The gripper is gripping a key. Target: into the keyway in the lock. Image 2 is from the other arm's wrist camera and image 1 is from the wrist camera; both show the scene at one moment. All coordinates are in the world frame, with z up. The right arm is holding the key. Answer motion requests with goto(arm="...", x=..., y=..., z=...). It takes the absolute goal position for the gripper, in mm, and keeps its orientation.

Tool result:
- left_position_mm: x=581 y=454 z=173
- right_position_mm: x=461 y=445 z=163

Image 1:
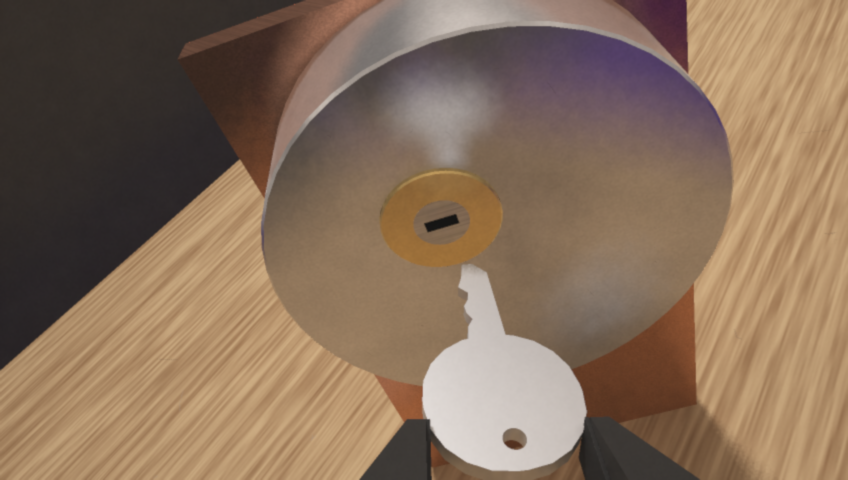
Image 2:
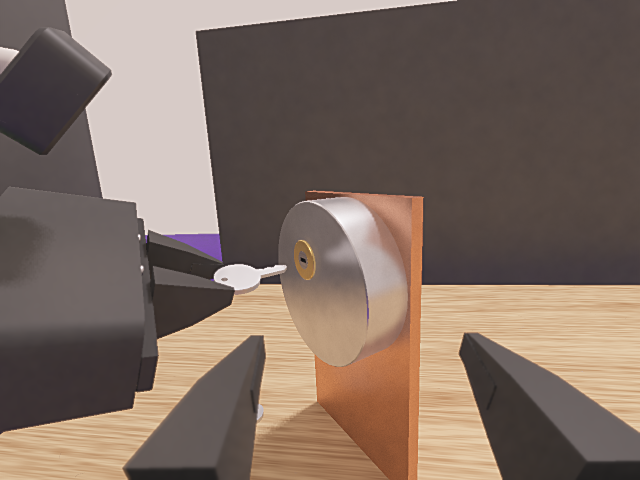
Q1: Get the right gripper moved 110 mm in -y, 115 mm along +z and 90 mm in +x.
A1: goto(arm="right", x=551, y=335, z=278)
